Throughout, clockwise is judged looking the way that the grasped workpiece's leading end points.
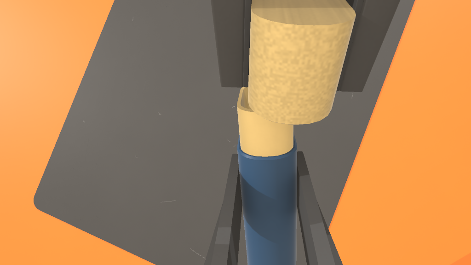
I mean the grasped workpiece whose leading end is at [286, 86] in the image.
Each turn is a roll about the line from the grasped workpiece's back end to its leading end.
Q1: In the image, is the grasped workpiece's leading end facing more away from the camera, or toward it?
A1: Away
